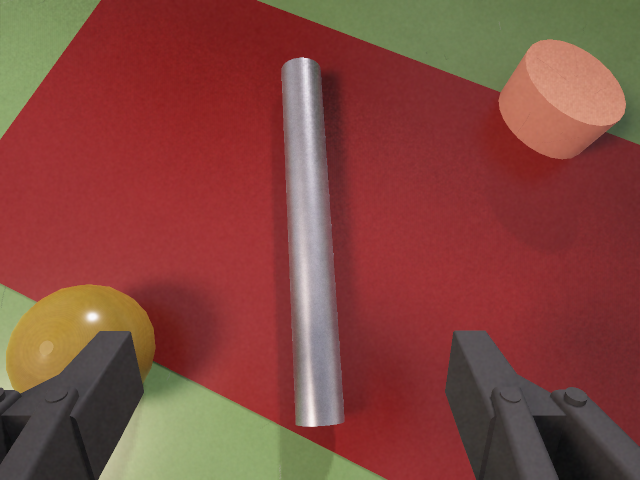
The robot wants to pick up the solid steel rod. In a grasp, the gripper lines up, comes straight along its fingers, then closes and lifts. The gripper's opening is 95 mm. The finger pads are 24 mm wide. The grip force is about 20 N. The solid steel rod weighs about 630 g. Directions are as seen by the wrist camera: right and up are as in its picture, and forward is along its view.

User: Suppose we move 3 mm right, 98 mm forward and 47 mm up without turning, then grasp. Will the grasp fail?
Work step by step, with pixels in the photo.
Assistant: Open fingertips: (220, 223) and (401, 222)
Their height above the table: 13 mm
Way in: clear.
The fingers overlap it by 23 mm from their tips.
Width at the pads: 23 mm
Once gripped, the pads press on it about 5° from head-on.
Weight: about 630 g
Center of mass: (309, 227)
The pads can hold that.
Answer: No

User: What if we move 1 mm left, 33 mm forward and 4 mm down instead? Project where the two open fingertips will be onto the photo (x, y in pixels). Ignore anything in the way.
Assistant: (171, 349) and (421, 348)

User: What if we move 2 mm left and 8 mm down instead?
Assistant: (132, 388) and (443, 387)
